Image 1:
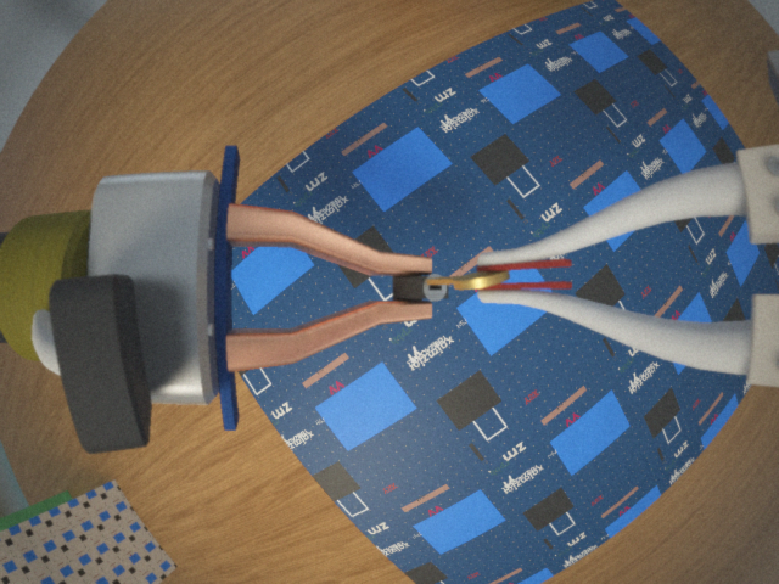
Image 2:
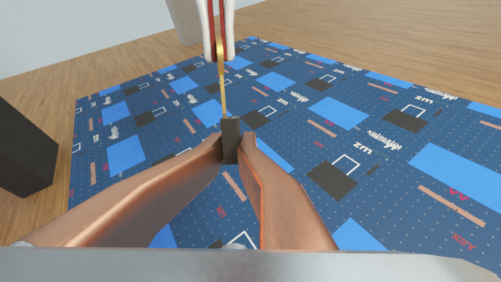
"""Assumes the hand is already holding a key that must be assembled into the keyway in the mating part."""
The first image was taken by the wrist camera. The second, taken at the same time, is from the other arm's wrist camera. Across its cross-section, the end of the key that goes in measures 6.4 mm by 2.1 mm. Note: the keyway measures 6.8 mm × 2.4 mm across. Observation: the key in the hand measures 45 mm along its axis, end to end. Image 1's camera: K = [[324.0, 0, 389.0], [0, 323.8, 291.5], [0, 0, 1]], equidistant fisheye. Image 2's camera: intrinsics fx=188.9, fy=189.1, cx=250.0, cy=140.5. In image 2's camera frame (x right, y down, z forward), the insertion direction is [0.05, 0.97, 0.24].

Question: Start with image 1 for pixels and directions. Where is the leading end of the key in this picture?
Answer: (429, 281)

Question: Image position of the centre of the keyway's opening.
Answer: (435, 287)

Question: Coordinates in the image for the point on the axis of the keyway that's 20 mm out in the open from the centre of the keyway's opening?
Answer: (461, 287)

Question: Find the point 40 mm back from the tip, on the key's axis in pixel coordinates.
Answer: (491, 278)

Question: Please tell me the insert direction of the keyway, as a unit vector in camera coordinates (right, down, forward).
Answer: [-0.41, 0.00, 0.91]

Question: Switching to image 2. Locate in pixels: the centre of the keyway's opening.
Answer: (230, 117)

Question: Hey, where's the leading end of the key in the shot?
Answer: (224, 118)

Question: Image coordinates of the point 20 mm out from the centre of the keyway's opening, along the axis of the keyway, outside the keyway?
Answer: (227, 84)

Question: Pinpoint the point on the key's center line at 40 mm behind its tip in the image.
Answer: (219, 47)

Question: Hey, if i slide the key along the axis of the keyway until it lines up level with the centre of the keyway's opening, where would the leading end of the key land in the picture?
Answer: (224, 118)

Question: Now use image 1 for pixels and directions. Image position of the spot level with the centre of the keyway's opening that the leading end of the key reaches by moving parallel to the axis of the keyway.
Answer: (428, 281)

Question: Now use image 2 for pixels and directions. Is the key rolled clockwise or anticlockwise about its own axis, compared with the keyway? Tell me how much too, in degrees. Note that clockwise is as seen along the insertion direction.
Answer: anticlockwise, 15°

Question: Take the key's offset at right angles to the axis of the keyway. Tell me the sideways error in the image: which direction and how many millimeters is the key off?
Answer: Left, 3.5 mm

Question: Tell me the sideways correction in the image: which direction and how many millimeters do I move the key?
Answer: Right, 3.5 mm

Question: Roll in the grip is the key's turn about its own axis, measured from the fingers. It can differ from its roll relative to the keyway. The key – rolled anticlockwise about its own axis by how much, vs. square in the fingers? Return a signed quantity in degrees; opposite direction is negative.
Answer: 15

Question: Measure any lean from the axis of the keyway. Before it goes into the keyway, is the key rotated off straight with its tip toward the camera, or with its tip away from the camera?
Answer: It's rotated with its tip toward the camera.

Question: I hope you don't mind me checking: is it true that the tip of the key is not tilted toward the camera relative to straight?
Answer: No

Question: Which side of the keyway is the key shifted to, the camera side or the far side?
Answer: The camera side, 2.7 mm.
